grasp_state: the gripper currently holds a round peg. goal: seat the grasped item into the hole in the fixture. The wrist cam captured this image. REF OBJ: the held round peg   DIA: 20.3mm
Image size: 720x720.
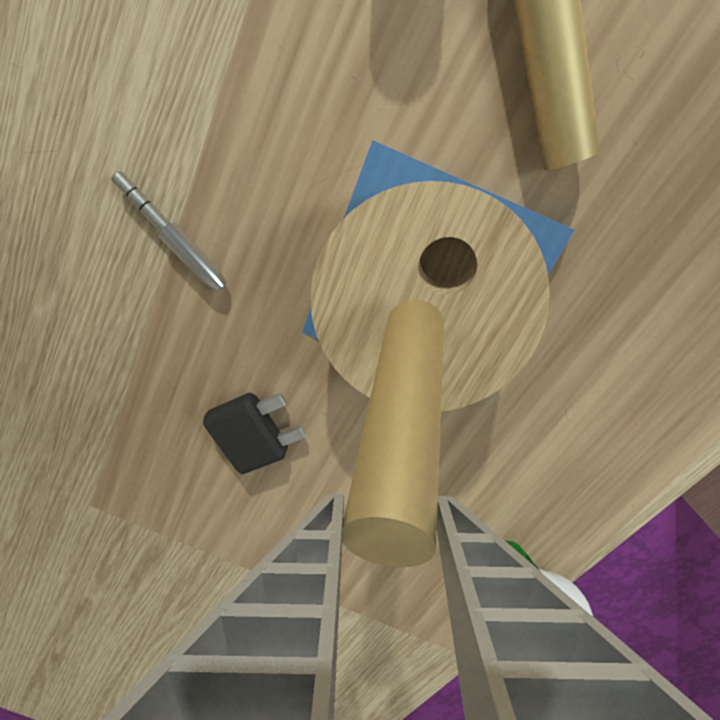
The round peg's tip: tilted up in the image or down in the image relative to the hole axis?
up
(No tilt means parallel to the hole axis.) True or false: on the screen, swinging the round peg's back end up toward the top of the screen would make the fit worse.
False
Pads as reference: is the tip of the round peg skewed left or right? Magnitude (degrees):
right, 9°
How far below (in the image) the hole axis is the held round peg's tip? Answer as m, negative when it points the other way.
0.0186
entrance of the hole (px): (447, 266)
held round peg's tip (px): (415, 324)
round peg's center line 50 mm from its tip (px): (401, 429)
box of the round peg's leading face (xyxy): [387, 299, 444, 346]
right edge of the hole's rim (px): (477, 267)
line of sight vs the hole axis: 10°
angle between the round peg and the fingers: 16°
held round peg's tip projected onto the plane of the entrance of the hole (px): (416, 315)
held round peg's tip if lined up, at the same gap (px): (448, 272)
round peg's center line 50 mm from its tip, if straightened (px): (409, 382)
